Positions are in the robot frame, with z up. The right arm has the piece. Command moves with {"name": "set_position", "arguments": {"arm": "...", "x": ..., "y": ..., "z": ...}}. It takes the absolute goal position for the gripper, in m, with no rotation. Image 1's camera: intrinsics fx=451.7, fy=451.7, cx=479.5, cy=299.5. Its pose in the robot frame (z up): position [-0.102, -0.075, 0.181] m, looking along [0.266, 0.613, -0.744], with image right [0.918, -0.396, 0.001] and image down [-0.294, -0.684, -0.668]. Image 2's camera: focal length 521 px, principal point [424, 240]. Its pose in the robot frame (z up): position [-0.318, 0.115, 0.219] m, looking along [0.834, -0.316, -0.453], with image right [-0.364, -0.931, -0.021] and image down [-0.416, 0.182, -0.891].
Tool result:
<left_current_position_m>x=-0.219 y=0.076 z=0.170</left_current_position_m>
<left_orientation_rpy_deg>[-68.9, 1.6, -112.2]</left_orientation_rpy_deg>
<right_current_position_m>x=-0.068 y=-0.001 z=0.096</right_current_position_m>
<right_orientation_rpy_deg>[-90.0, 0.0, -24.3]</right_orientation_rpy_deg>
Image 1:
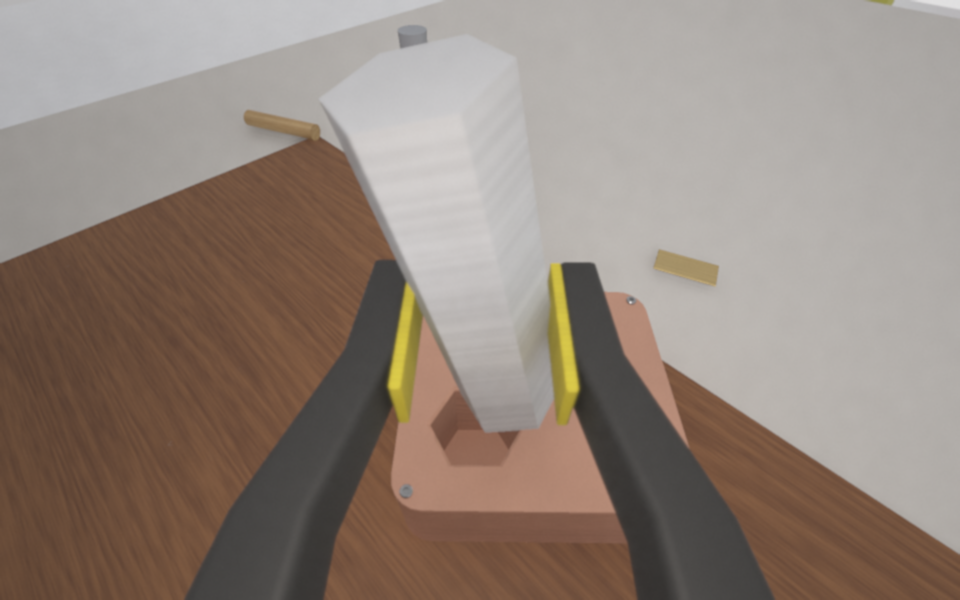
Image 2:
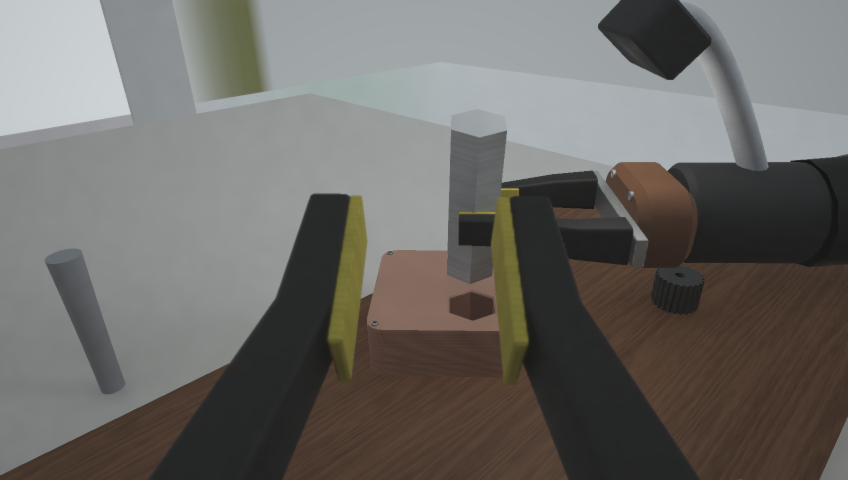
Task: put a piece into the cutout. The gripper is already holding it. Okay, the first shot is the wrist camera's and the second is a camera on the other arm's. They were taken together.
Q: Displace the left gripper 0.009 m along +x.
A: {"name": "set_position", "arguments": {"arm": "left", "x": -0.210, "y": 0.076, "z": 0.170}}
